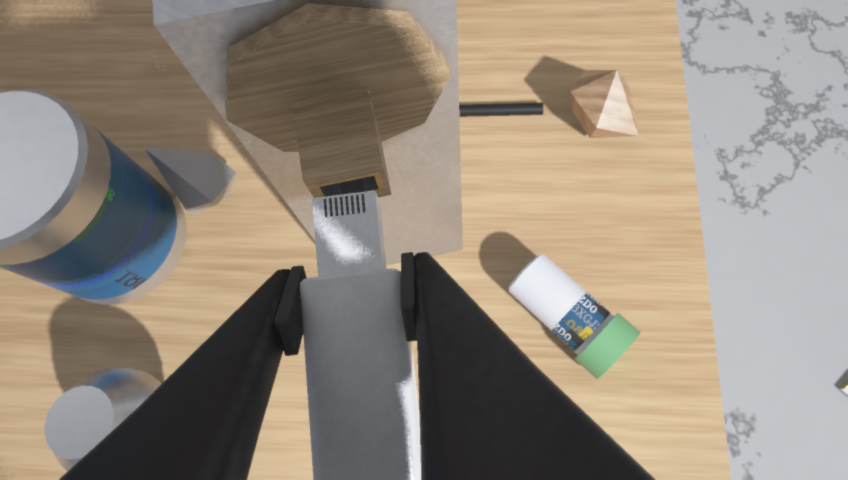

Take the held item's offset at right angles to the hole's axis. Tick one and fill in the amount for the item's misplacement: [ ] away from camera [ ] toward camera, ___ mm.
Toward camera, 16 mm
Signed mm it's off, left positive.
1 mm
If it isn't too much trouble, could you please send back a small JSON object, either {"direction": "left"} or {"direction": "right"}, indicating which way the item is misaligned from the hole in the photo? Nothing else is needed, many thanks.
{"direction": "left"}
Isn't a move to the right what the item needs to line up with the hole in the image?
Yes
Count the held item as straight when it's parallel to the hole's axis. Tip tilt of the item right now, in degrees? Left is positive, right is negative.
-4.1°
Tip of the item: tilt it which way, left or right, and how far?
4.1° to the left
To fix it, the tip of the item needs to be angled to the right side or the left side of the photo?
It needs to be angled to the left side.
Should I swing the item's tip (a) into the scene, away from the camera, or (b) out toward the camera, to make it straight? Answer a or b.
a
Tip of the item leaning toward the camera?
Yes
